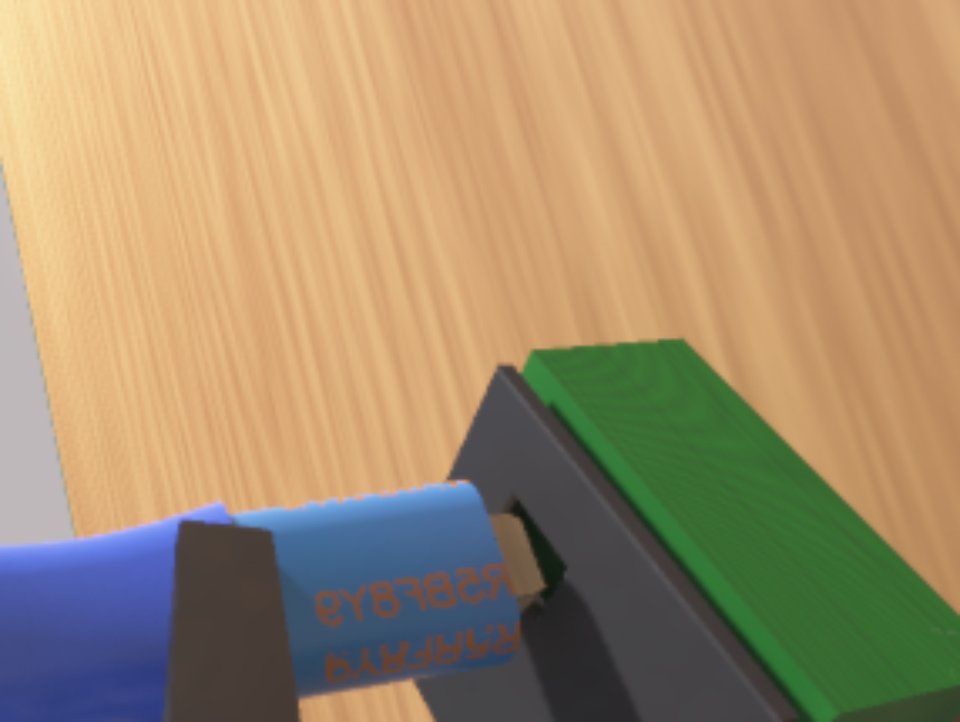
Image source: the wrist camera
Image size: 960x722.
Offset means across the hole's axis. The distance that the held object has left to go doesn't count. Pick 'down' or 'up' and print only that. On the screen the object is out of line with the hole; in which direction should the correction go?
up
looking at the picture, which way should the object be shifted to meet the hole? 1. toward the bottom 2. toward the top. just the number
2
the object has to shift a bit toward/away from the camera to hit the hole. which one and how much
away, 1 mm
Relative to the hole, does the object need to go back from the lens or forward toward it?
Back from the lens, 1 mm.
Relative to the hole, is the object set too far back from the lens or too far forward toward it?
Too far forward toward the lens, 1 mm.
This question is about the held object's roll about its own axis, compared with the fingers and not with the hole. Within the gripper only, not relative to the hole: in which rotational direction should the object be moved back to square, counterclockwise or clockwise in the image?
Counterclockwise
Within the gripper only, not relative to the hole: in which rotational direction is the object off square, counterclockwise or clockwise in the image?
Clockwise
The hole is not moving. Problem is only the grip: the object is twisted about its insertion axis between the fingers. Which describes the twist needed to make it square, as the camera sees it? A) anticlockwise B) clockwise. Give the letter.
A
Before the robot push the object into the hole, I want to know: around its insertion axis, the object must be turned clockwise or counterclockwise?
Counterclockwise
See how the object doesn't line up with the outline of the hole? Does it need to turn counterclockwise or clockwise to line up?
counterclockwise
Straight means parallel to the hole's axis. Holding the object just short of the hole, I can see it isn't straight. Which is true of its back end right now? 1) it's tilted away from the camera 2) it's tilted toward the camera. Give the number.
1
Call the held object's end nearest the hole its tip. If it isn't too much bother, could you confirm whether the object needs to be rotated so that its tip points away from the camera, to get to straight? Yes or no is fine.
Yes
